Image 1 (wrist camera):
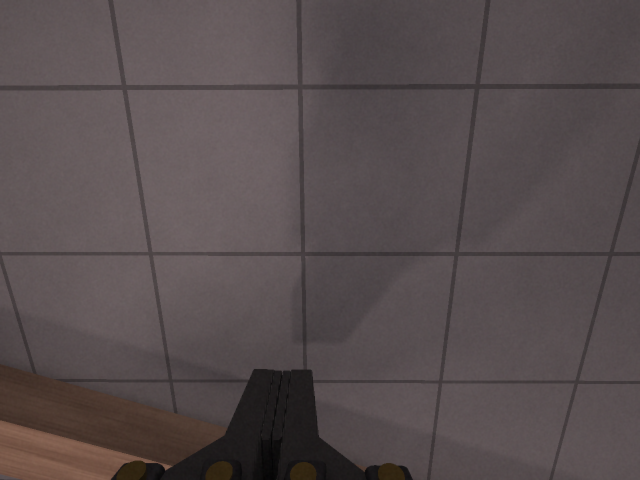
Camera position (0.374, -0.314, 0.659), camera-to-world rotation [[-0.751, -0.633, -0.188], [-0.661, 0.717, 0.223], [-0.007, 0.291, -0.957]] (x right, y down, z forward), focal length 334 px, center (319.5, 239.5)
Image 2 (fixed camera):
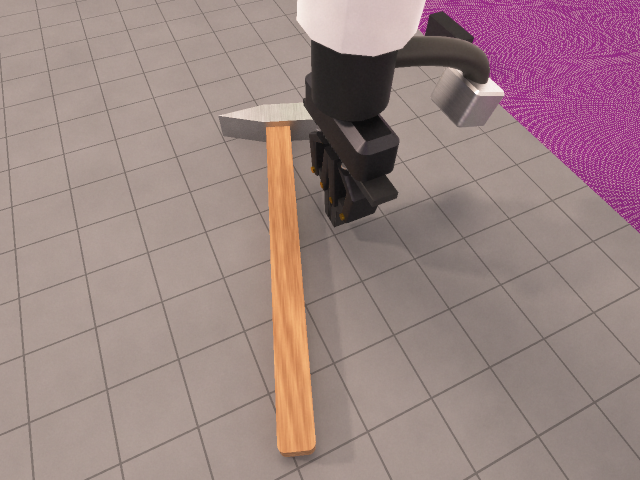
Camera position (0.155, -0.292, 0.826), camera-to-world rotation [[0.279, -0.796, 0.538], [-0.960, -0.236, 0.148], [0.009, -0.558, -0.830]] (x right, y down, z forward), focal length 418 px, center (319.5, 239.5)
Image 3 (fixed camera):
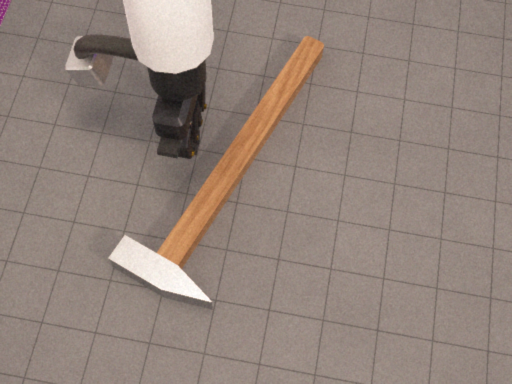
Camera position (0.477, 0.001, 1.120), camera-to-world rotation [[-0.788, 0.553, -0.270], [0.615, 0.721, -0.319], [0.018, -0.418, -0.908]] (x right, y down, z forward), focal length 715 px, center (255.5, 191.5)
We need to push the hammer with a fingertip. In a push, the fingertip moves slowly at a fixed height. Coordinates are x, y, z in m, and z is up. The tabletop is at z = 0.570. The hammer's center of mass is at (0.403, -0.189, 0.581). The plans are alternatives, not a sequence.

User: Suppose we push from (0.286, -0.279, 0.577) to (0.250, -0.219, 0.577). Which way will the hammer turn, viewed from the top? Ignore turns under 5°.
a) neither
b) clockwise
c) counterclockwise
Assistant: b

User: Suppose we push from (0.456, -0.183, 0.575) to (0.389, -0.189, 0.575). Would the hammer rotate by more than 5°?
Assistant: No.

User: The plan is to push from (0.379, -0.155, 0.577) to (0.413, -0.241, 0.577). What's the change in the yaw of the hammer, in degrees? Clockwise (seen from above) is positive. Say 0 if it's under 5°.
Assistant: -40
